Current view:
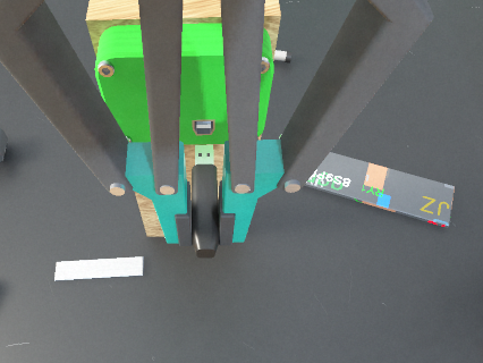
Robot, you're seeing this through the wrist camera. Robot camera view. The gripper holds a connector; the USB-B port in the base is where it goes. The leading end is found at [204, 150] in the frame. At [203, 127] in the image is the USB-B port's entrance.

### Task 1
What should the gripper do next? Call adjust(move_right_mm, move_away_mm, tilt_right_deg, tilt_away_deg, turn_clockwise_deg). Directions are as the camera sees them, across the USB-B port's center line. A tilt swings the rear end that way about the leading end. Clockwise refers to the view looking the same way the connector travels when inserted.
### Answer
adjust(0.0, 0.1, 0, 0, 0)
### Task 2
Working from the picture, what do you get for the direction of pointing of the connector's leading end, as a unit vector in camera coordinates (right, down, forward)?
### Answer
[-0.01, -0.90, 0.45]
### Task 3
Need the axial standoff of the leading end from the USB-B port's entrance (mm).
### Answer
13.3
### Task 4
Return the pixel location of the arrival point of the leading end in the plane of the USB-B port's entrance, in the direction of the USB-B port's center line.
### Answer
[203, 127]
